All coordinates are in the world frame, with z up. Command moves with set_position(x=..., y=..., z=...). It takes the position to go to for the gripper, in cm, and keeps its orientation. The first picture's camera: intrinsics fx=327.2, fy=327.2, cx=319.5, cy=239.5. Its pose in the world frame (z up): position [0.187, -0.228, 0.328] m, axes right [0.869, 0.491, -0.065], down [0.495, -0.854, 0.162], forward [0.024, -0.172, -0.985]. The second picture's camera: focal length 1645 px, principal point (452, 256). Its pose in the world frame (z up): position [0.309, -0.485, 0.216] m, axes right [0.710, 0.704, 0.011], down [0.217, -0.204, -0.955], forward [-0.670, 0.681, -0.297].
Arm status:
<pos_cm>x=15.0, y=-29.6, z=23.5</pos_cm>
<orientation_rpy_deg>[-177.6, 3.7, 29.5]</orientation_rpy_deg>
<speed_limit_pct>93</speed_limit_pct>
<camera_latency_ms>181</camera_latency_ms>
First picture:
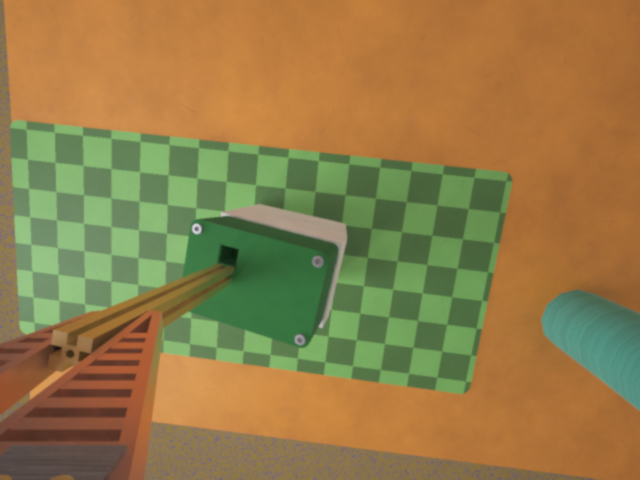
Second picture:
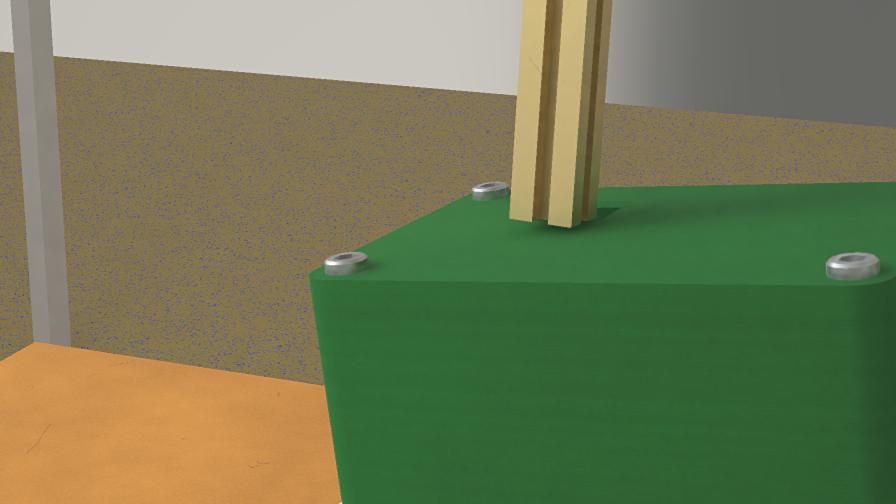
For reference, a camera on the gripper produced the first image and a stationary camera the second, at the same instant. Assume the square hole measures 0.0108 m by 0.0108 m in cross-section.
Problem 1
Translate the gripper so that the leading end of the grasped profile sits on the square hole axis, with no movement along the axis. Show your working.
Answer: Now at x=15.0, y=-29.6, z=23.5
Move by x=-0.3, y=1.0, z=0.0
x: 15.0 - 0.3 = 14.7
y: -29.6 + 1.0 = -28.6
z: 23.5 + 0.0 = 23.5
Answer: set_position(x=14.7, y=-28.6, z=23.5)
